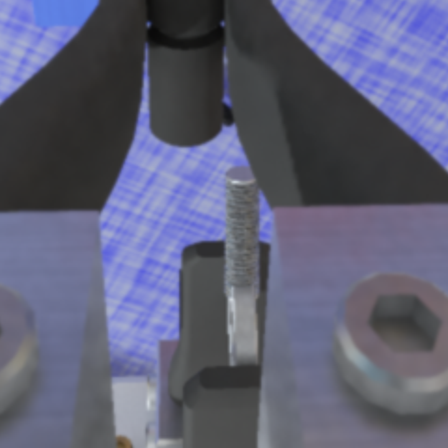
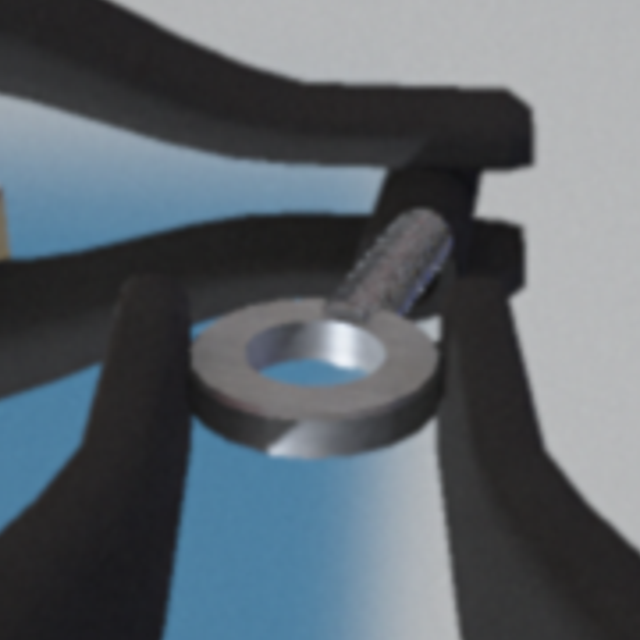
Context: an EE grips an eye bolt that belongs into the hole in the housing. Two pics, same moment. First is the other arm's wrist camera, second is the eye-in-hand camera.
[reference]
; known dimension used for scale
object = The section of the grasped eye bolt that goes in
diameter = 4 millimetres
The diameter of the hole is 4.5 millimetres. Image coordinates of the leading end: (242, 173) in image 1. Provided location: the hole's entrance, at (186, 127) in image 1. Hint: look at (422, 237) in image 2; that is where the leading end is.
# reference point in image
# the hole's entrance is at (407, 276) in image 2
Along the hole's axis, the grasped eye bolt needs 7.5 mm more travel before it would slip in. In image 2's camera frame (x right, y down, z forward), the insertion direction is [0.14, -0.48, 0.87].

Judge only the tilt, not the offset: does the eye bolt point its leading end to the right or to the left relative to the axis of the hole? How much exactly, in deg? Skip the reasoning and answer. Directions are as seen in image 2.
11° right

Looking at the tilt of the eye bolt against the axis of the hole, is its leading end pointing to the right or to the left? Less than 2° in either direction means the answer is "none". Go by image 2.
right

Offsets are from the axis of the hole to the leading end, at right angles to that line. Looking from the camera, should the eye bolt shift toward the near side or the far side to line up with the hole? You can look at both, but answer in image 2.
Far side

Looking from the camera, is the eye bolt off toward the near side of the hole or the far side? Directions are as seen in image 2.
Near side

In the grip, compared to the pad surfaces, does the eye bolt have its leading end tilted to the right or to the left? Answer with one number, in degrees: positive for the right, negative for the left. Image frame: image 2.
+20
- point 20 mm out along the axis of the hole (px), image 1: (186, 271)
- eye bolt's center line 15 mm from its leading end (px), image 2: (343, 335)
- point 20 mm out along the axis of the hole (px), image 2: (368, 417)
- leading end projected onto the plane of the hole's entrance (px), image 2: (434, 194)
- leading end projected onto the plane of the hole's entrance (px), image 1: (244, 117)

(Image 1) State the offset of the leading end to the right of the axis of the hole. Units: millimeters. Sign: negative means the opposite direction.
+6.2

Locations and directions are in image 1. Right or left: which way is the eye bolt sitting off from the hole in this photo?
right
